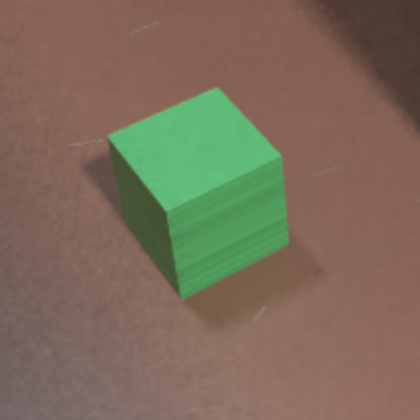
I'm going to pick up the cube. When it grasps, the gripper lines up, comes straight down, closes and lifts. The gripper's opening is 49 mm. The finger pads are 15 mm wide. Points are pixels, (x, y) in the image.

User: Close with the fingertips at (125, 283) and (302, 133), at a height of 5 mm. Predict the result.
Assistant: It's held firmly, and lifts cleanly.
